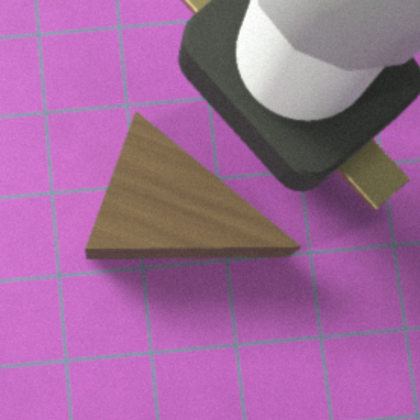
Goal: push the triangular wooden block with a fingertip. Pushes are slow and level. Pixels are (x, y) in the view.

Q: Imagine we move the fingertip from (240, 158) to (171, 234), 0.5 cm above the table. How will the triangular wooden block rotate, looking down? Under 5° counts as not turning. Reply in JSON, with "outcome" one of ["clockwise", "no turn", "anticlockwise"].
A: {"outcome": "clockwise"}
